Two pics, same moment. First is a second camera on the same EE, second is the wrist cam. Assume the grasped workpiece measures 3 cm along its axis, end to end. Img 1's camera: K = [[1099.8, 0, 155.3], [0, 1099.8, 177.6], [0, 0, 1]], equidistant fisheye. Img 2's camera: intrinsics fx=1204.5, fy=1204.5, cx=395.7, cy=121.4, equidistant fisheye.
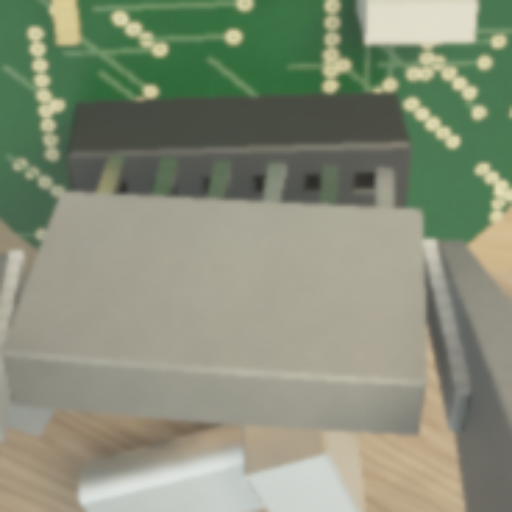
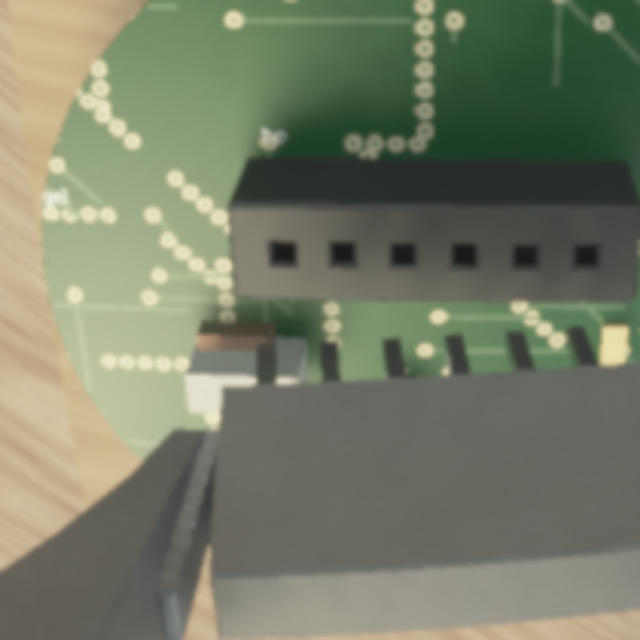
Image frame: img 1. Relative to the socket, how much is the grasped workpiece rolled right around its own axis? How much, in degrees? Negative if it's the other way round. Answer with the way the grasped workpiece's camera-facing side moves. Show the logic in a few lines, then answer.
Across its leading end, its midline runs from [110, 161] to [392, 174]
Matched to the socket, that would run from [110, 161] to [392, 174]
So it's rolled about 0°
Answer: 0

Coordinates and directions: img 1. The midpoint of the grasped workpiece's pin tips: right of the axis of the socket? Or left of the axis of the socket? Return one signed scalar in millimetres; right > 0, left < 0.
+1.0

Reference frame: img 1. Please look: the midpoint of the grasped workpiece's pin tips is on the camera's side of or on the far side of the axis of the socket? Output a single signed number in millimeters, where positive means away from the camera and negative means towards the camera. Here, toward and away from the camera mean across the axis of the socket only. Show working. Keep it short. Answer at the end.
Img 1: leading end at [249, 167], socket at [240, 186]
Img 2: leading end at [422, 343], socket at [434, 256]
Let g be the gap along the axis, d the offset away from img 1's camera, and s the offset to the right in img 1
s ≈ 1.0 mm
In img 1 it looks -1.7 mm out along the axis: 0.6 g + 0.8 d - 0.01 s = -1.7
In img 2 it looks 7.2 mm out along the axis: 0.47 g - 0.88 d + 0.06 s = 7.2
Solving: g = 4.7 mm, d = -5.6 mm
Answer: -5.6

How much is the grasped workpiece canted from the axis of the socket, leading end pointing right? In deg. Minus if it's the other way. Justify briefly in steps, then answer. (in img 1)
Leading end at [249, 167]
20 mm back along its center line: [225, 311]
If it were straight, that would be at [258, 313]
The difference has a component of 32.8 px left
At about 12.46 px/mm, that's 32.8 / 12.46 = 2.6 mm
Its rear end leans asin(2.6 / 20) = 7° that way, so its leading end points right
Answer: +7

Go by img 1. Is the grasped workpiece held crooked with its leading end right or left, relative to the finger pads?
right
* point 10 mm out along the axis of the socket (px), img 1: [243, 250]
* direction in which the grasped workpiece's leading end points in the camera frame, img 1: [0.17, -0.58, 0.79]
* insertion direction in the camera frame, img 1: [0.03, -0.59, 0.81]
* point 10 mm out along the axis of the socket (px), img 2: [431, 318]
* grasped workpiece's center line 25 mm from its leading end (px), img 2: [460, 549]
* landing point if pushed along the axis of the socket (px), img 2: [424, 314]
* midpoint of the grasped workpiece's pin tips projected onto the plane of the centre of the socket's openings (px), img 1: [248, 140]

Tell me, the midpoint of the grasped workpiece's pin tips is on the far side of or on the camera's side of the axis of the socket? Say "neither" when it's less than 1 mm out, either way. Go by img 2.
far side

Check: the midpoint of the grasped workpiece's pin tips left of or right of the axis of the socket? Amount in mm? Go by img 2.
left, 0.6 mm

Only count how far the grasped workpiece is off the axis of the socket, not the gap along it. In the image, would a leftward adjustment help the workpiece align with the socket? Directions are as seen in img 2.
No
